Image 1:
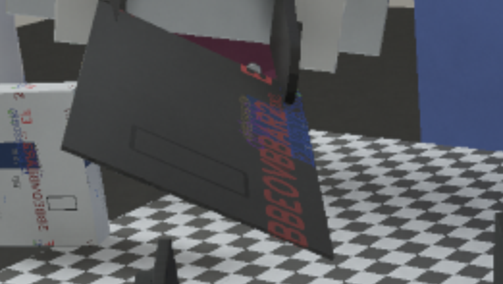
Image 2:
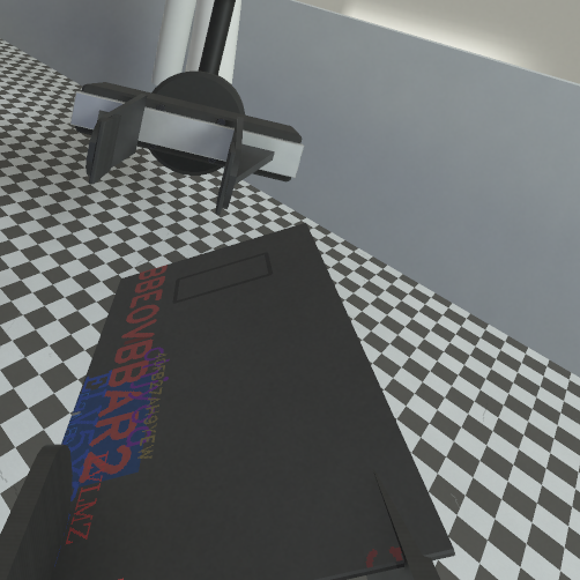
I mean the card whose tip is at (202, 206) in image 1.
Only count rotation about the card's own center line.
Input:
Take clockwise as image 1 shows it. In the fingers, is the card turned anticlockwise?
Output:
No
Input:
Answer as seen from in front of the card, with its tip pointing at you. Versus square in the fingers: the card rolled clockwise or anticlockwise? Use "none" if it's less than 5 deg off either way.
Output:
Clockwise
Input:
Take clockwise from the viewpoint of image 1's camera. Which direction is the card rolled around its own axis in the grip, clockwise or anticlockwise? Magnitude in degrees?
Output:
19 deg clockwise
